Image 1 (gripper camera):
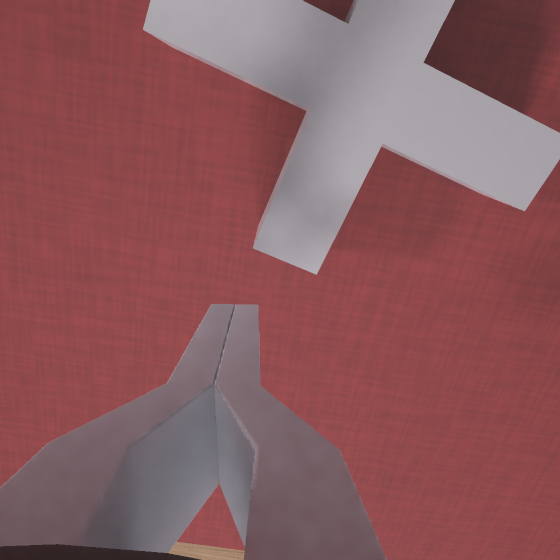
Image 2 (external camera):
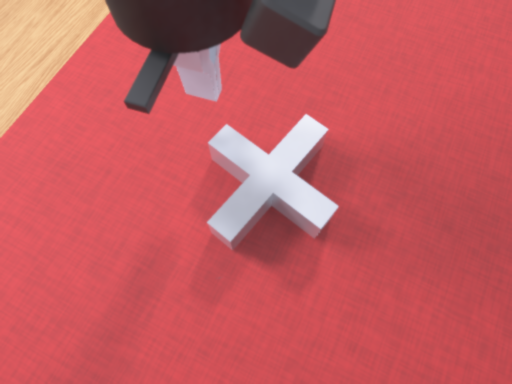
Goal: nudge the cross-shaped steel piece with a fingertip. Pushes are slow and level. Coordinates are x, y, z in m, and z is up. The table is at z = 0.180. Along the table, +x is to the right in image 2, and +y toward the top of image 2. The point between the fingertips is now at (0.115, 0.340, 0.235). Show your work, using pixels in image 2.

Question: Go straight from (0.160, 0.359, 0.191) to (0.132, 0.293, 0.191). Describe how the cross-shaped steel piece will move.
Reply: Center of mass: (270, 180)
Path: (271, 107) to (232, 186)
Looking along the push, its line passes 0.023 m right of the center of mass.
Pushing on the right turns it counterclockwise.
Answer: It slides, and turns counterclockwise by about 35° (seen from above).
